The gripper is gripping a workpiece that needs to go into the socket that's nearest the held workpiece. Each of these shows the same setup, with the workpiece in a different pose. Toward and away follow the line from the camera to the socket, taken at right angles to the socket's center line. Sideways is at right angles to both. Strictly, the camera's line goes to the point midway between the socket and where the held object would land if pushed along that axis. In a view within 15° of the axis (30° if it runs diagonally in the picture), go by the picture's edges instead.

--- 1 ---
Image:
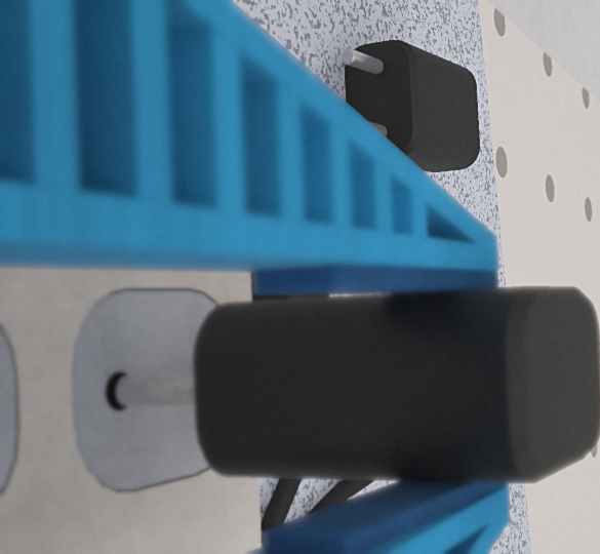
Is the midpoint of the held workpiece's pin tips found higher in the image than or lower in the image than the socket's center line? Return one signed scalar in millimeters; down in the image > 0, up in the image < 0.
0
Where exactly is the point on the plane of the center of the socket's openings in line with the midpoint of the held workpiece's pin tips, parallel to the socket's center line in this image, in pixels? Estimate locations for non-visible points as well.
(163, 385)
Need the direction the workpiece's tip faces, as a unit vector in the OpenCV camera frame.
[-0.92, 0.05, 0.38]

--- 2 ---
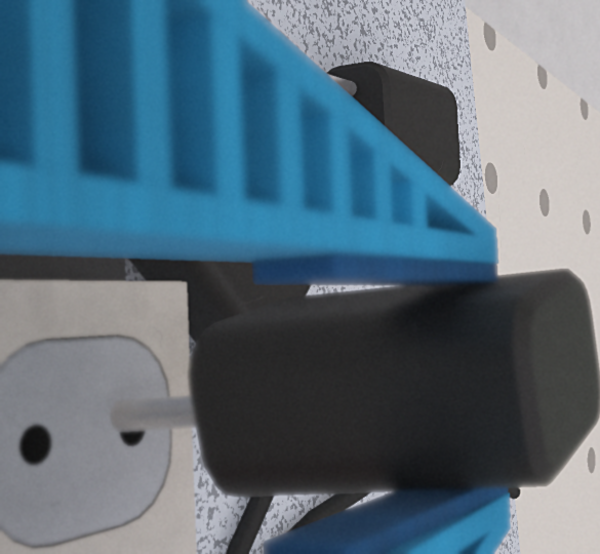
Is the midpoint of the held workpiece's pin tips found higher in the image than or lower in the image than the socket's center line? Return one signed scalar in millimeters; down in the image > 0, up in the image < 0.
-6
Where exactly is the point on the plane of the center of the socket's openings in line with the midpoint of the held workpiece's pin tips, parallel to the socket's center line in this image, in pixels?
(108, 398)
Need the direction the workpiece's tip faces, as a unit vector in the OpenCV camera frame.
[-0.94, 0.10, 0.33]

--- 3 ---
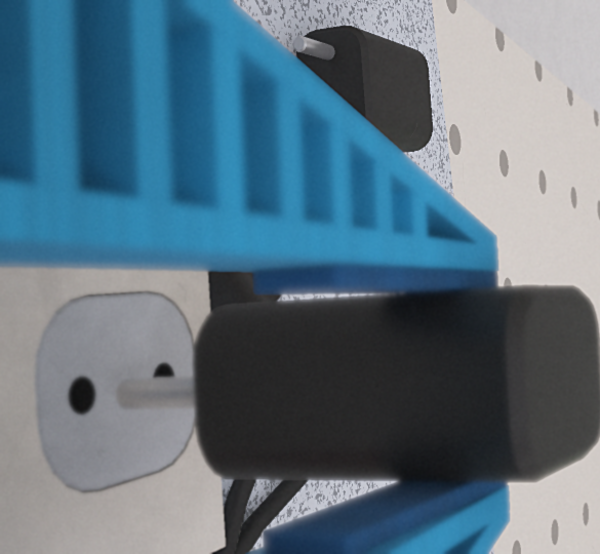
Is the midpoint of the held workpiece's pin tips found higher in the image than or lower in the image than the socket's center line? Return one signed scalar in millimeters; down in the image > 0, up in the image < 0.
0
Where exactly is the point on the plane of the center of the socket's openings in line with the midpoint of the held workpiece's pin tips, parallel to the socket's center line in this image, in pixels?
(116, 389)
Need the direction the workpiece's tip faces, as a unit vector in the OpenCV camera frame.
[-0.92, 0.06, 0.38]

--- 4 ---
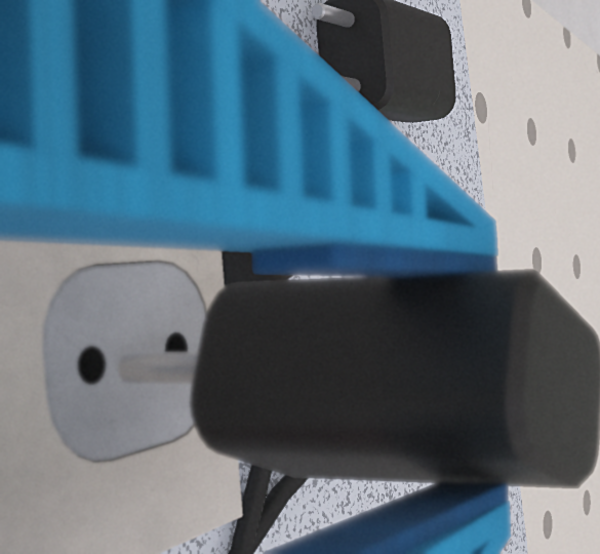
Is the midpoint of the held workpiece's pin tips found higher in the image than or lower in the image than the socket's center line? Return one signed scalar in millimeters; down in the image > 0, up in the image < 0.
+4
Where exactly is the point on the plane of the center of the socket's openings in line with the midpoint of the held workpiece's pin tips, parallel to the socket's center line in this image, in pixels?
(131, 385)
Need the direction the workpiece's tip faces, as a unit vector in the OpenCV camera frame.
[-0.92, 0.04, 0.38]

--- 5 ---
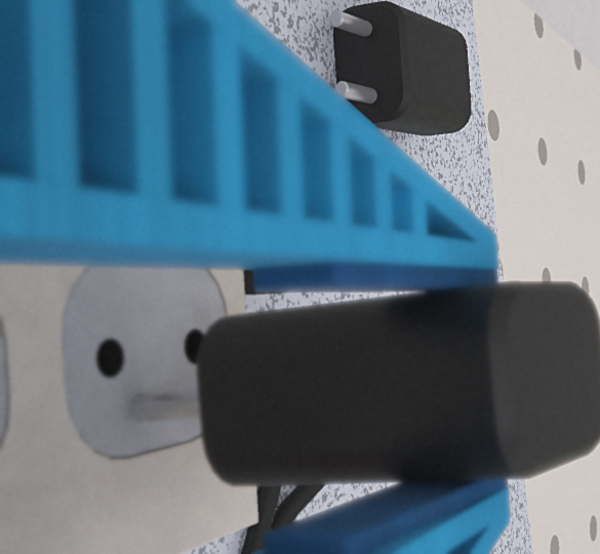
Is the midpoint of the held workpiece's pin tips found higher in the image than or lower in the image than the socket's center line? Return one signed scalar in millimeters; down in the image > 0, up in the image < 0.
+8
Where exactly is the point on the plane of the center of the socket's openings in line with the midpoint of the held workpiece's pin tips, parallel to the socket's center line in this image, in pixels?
(179, 401)
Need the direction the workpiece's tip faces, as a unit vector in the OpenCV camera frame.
[-0.89, 0.11, 0.44]

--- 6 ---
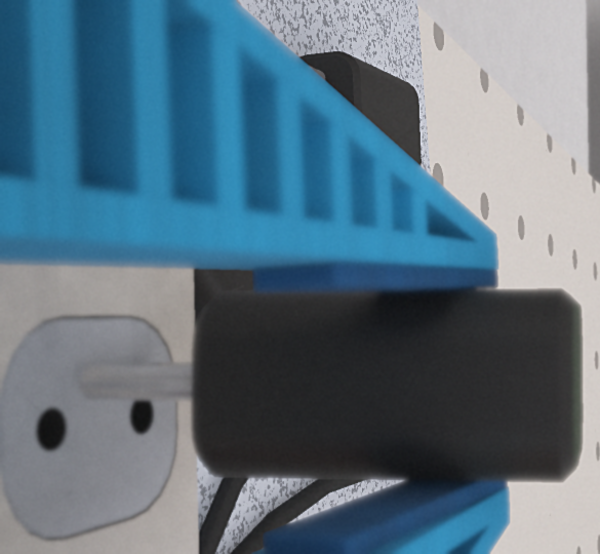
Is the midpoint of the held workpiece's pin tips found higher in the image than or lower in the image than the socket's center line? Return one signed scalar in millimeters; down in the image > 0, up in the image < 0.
-6
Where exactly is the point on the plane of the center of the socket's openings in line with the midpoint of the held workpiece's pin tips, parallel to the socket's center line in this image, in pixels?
(101, 379)
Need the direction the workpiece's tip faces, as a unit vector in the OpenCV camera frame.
[-0.99, 0.01, 0.12]

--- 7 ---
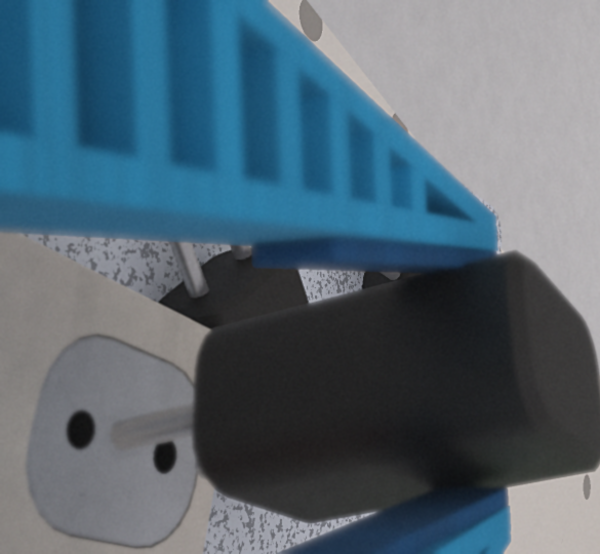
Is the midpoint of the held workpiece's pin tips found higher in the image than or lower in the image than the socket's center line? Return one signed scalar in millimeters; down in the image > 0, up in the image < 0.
+1
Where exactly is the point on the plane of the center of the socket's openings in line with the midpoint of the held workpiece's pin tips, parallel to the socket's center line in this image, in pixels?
(117, 451)
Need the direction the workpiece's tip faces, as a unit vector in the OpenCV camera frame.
[-0.92, 0.23, 0.30]

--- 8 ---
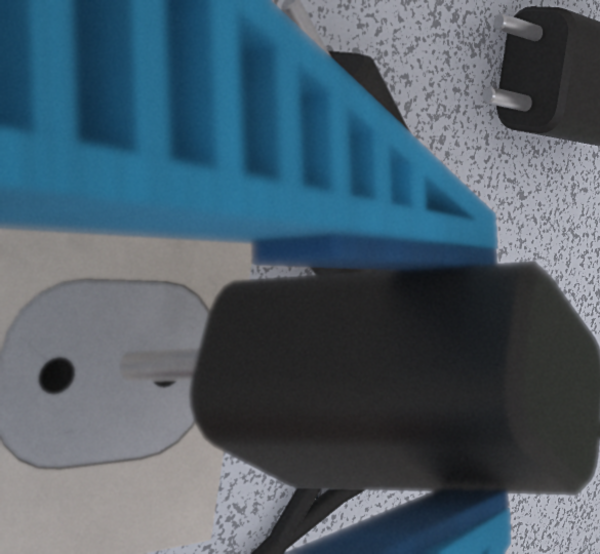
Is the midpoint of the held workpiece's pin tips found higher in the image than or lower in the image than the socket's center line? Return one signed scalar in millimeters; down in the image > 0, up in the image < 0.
-1
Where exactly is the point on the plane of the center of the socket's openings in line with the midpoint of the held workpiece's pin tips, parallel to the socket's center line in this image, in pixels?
(128, 371)
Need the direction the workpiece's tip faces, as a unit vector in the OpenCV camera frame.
[-0.92, 0.05, 0.38]
